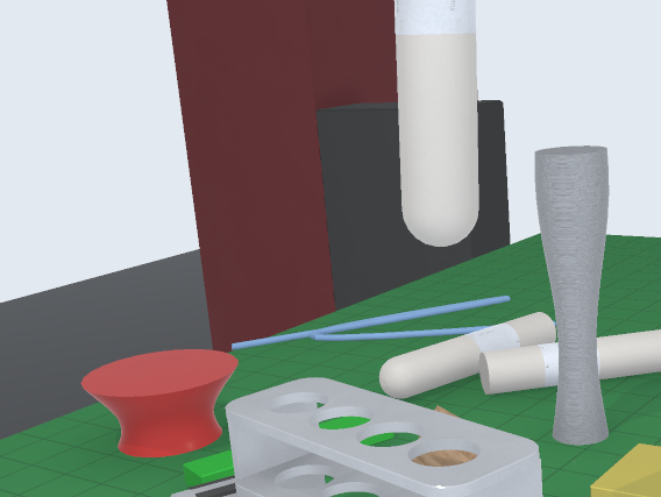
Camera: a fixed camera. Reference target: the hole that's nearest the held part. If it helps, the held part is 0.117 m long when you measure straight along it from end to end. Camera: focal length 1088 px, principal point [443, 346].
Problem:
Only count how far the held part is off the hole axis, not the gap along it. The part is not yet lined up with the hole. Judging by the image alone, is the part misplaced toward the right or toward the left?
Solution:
Toward the right

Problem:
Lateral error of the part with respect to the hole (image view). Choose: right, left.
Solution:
Right

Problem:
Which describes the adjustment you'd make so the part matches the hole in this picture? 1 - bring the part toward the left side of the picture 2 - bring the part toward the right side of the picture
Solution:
1

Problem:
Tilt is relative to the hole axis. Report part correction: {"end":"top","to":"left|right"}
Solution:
{"end":"top","to":"left"}

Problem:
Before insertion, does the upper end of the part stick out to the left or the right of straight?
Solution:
right

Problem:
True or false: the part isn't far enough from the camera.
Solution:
True

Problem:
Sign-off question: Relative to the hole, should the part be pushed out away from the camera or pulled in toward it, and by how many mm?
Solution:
Out away from the camera, 5 mm
